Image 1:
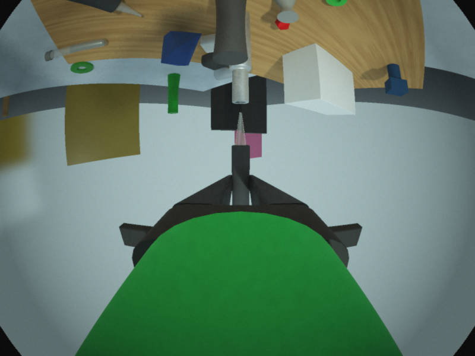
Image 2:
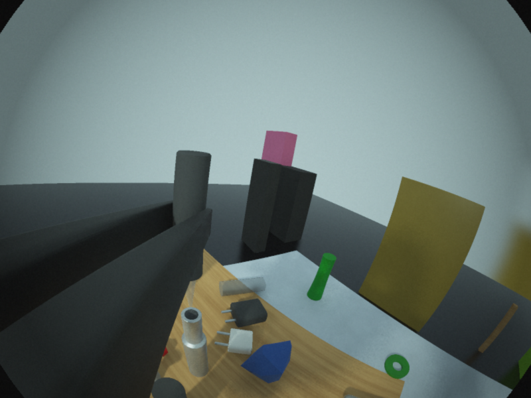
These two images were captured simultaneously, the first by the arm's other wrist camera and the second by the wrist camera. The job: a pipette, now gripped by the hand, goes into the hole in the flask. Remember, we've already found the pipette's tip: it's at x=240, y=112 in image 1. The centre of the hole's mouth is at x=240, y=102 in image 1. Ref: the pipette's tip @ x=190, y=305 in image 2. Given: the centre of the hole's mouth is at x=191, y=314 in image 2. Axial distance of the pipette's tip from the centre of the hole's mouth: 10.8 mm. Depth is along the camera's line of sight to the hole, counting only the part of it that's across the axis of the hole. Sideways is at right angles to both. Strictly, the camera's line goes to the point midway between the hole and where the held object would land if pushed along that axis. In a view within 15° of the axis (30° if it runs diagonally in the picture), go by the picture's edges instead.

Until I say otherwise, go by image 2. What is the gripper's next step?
It's lined up and straight, so slide it straight in.
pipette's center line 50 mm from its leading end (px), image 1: x=240, y=159
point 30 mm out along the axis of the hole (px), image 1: x=240, y=130
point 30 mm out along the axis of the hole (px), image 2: x=189, y=289
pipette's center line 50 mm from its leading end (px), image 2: x=188, y=254
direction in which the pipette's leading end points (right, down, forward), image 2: [-0.17, 0.95, 0.26]
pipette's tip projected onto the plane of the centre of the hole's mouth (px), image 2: x=191, y=314
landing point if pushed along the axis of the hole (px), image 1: x=240, y=102
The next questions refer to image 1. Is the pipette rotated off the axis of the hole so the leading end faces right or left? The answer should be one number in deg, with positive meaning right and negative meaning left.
0
